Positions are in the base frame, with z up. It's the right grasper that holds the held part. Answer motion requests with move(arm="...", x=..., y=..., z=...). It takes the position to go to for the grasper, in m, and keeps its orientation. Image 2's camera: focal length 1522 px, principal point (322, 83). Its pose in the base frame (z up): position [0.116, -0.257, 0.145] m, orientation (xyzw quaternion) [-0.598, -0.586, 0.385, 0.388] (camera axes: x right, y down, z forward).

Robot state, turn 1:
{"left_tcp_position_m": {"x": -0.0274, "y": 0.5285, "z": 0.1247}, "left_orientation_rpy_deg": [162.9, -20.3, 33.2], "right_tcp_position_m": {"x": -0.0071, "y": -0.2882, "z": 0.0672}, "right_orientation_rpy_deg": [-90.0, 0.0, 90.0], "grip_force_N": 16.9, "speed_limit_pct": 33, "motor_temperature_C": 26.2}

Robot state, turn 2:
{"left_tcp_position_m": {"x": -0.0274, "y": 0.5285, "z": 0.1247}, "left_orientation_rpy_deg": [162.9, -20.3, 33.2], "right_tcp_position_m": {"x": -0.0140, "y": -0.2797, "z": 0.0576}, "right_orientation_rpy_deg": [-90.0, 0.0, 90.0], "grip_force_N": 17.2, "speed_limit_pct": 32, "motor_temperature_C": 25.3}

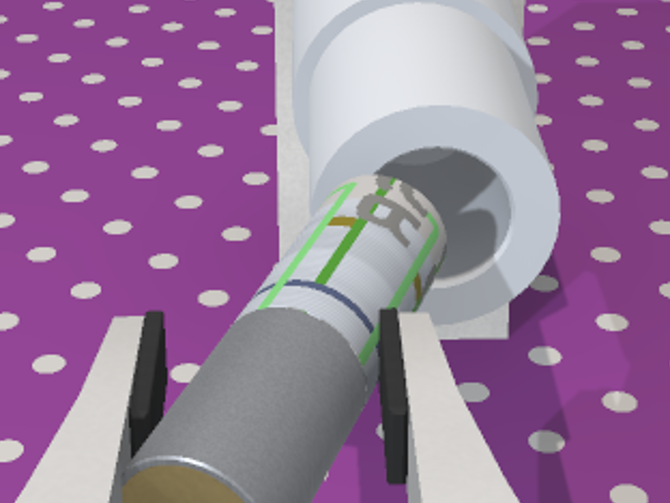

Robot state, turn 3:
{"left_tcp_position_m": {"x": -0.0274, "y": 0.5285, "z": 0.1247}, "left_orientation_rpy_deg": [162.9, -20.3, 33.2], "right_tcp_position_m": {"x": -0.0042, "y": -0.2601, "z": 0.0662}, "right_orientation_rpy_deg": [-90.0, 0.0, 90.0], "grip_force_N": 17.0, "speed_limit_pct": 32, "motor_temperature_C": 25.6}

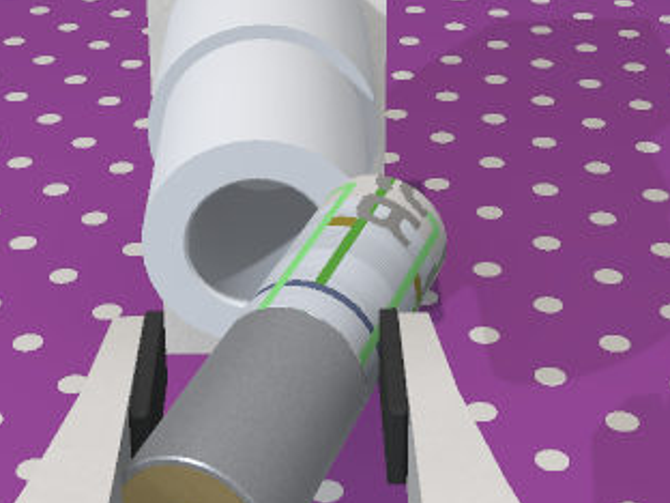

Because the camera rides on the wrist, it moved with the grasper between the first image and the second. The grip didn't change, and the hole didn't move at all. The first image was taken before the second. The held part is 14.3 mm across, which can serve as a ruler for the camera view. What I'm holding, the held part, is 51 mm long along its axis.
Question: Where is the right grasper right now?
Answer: {"x": -0.0042, "y": -0.2601, "z": 0.0662}

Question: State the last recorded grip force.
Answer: 17.0 N
